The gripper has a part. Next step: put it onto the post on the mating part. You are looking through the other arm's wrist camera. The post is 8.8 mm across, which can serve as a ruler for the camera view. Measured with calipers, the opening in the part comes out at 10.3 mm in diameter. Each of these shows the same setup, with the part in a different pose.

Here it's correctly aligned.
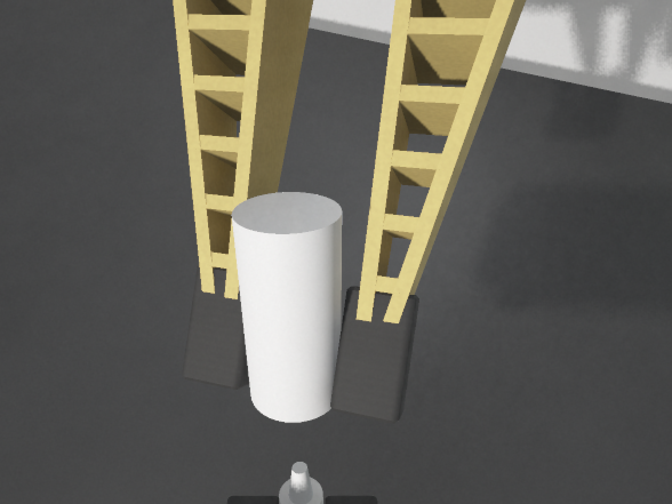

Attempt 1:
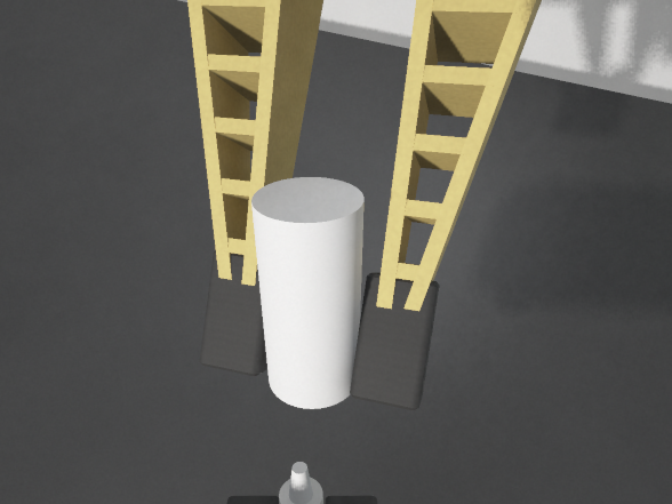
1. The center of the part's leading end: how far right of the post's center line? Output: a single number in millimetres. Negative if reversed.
2.9
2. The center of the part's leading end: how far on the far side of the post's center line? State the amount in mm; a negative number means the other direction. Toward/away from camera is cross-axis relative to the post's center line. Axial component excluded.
0.8
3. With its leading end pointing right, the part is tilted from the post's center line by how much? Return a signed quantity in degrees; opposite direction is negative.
0.4
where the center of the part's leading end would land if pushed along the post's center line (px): (315, 463)
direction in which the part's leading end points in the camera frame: [0.00, 0.84, 0.54]
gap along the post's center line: 19.7 mm
